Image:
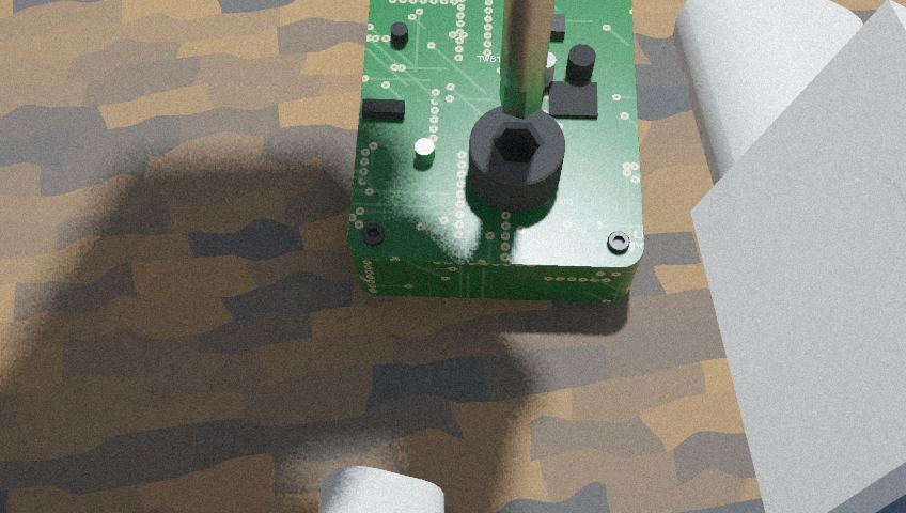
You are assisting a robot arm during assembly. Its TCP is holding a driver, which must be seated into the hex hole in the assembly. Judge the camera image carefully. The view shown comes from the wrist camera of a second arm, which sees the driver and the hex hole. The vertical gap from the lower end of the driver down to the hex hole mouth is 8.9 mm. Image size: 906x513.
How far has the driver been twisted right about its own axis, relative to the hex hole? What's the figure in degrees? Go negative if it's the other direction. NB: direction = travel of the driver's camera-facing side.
-20
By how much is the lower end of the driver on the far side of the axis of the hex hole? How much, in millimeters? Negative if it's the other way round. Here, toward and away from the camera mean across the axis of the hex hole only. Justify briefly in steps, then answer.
Tip at (519, 103), hex hole at (517, 142)
Gap along the axis ≈ 8.9 mm
Pushed straight in, it lands at (517, 127)
Its miss has a component of 15.3 px farther from the camera
Scale that way ≈ 4.07 px/mm
Offset = 15.3 / 4.07 = 3.8 mm
So: +3.8
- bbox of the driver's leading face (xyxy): [502, 88, 537, 117]
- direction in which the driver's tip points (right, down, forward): [0.01, 0.43, 0.90]
